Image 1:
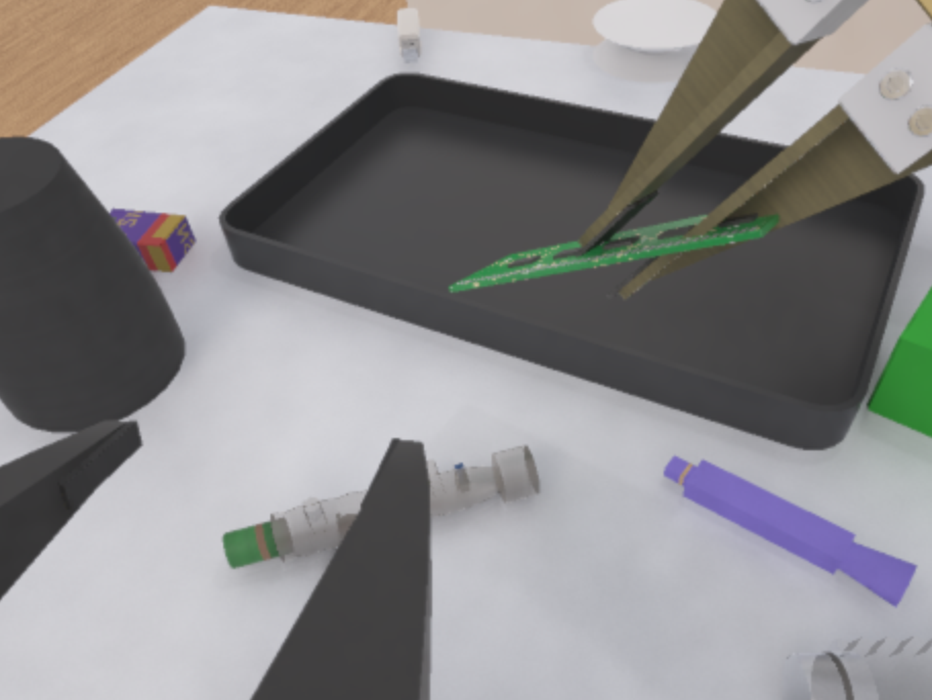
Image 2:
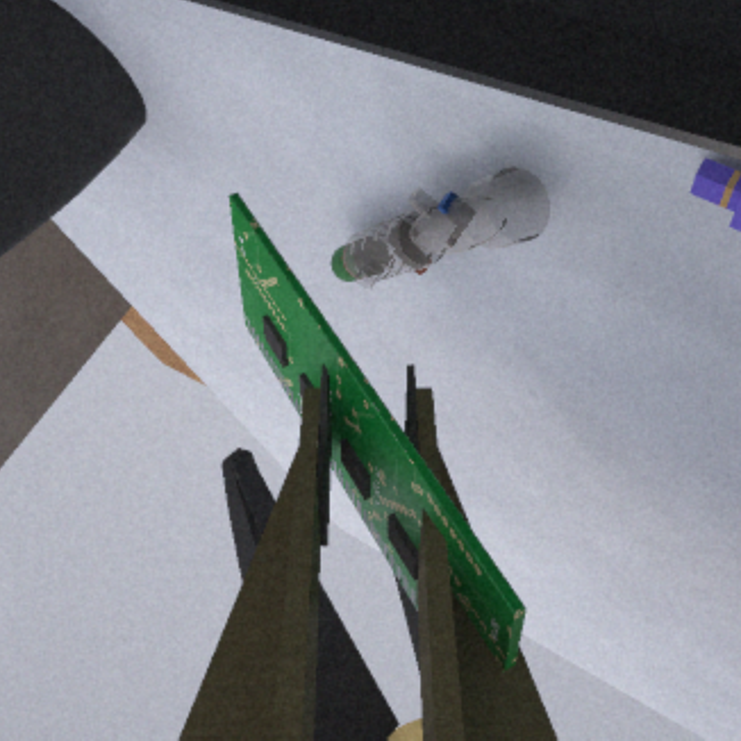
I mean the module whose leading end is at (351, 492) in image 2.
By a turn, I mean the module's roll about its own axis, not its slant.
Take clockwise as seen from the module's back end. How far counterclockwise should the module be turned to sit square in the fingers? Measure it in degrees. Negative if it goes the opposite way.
-29
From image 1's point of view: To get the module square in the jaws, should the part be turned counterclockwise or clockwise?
counterclockwise
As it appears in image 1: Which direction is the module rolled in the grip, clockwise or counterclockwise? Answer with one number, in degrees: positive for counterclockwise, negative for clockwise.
-29
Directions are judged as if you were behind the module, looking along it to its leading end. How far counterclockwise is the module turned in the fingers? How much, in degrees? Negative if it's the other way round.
29
